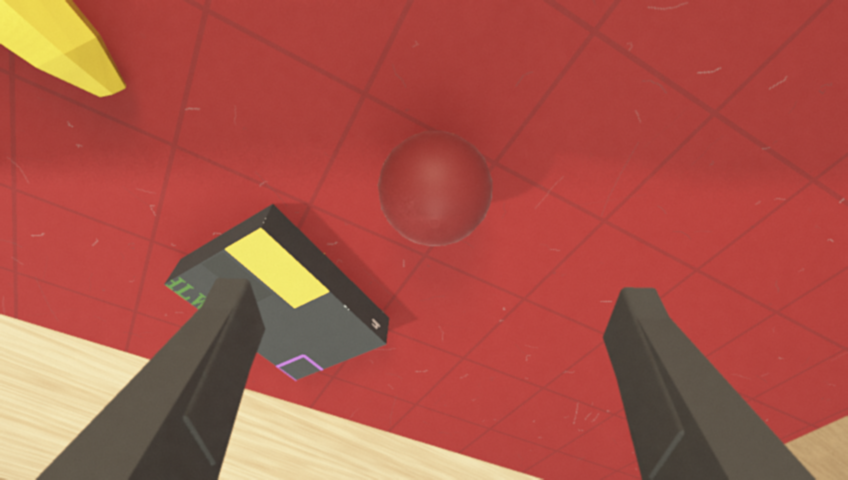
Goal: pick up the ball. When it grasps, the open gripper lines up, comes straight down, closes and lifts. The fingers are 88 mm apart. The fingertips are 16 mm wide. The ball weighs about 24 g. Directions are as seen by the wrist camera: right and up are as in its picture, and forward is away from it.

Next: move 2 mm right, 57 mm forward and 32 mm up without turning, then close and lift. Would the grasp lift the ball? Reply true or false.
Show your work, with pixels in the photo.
Open fingertips: (318, 199) and (554, 203)
Their height above the table: 26 mm
Way in: clear.
The fingers overlap it by 17 mm from their tips.
Width at the pads: 40 mm
Once gripped, the pads press on it about 10° from head-on.
Weight: about 24 g
Center of mass: (435, 189), 2 mm horizontally from the middle of where it's gripped
The pads can hold that.
Answer: true

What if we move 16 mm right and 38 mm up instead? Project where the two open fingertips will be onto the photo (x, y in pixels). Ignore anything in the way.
(321, 152) and (673, 158)

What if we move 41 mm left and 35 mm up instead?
(97, 168) and (446, 174)

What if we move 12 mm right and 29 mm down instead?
(306, 418) and (659, 429)

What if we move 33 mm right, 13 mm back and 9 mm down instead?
(386, 351) and (785, 361)

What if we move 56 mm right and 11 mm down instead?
(480, 348) and (836, 357)

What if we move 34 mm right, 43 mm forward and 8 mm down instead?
(401, 312) and (658, 318)
